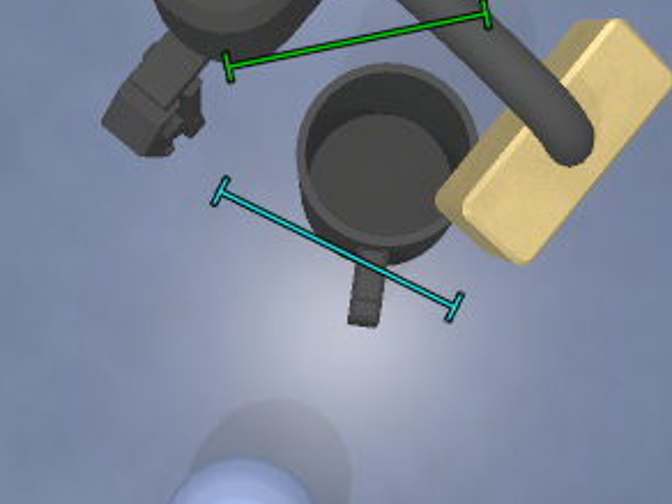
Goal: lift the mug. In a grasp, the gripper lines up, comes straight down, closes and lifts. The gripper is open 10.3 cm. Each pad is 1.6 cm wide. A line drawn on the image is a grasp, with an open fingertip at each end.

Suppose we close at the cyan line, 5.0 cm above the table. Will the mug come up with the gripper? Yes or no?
Yes
